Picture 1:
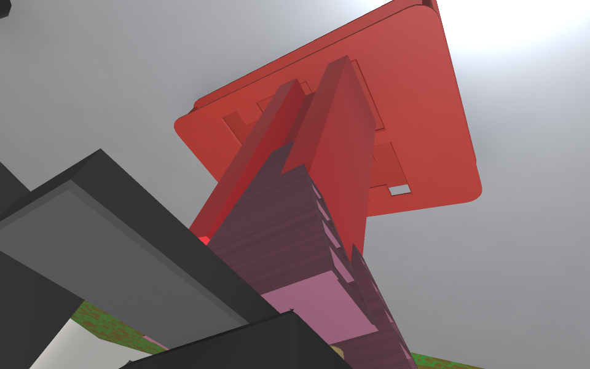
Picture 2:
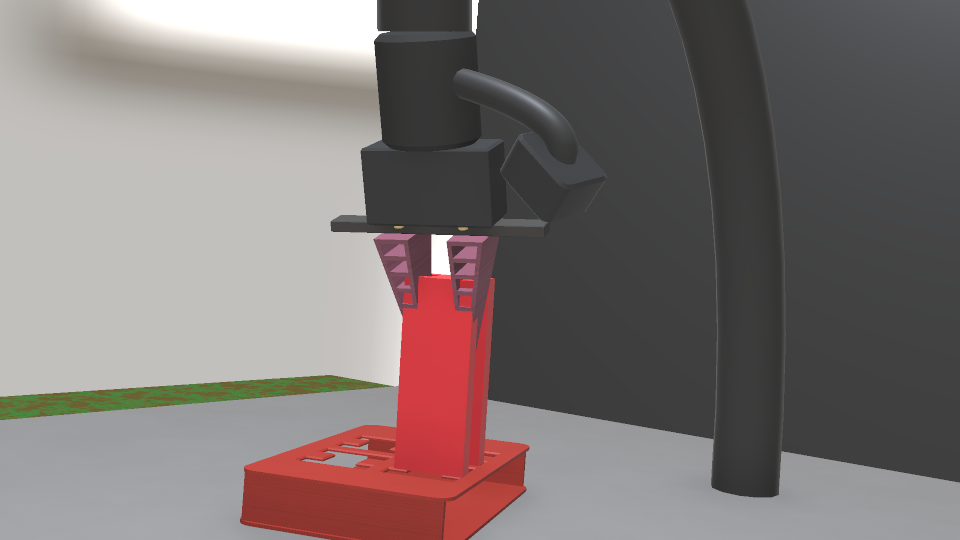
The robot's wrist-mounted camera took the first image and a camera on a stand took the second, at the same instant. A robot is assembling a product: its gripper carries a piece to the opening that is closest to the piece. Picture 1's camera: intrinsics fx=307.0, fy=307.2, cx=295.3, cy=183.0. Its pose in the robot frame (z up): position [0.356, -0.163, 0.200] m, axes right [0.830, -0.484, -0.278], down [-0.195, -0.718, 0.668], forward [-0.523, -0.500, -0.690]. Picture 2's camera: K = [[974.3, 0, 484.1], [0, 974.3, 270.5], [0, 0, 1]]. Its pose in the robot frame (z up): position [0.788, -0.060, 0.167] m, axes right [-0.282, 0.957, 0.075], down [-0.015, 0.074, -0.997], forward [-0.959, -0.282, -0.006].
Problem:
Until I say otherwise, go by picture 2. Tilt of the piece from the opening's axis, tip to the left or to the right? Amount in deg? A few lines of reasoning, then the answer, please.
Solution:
Tip at (439, 465)
50 mm back along its center line: (445, 372)
If it were straight, that would be at (447, 371)
The difference has a component of 1.5 px to the left
At about 1.88 px/mm, that's 1.5 / 1.88 = 0.8 mm
Its tail end leans asin(0.8 / 50) = 1° that way, so its tip points to the right
=> right, 1°
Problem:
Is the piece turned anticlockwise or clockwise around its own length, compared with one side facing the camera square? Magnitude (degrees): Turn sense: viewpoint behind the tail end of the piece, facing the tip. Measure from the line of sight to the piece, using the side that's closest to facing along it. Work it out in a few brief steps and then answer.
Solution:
Across its tip, its midline runs from (407, 460) to (473, 469)
Square to the camera, that would run from (404, 463) to (475, 466)
So it's rolled about 19° clockwise
=> clockwise, 19°
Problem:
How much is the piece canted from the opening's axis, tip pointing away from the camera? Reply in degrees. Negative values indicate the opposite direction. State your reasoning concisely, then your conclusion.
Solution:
If it were straight, the piece would be seen about 78° from end-on
It's seen about 76° from end-on
Its tail end leans 78 - 76 = 2° nearer to the camera, so its tip points further from the camera
=> 2
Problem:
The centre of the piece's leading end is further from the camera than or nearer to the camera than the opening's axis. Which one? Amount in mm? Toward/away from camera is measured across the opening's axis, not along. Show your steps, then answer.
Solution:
Picture 2: tip at (439, 465), opening at (428, 469)
Picture 1: tip at (328, 103), opening at (335, 110)
Let g be the gap along the axis, d the offset away from picture 2's camera, and s the offset to the right in picture 2
s ≈ 5.7 mm
In picture 2 it looks 2.7 mm out along the axis: 0.98 g + 0.21 d = 2.7
In picture 1 it looks -1.7 mm out along the axis: 0.52 g + 0.75 d - 0.4 s = -1.7
Solving: g = 3.0 mm, d = -1.3 mm
=> nearer, 1.3 mm
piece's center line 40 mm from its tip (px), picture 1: (312, 149)
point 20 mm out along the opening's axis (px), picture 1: (327, 130)
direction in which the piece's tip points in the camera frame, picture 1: [0.24, -0.66, 0.71]
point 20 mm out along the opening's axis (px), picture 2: (431, 432)
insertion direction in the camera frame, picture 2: [-0.08, 1.00, 0.01]
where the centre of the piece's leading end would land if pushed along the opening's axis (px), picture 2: (439, 470)
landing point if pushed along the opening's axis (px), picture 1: (329, 101)
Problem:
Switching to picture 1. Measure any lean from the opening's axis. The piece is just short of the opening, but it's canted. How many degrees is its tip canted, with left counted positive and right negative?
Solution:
+2°
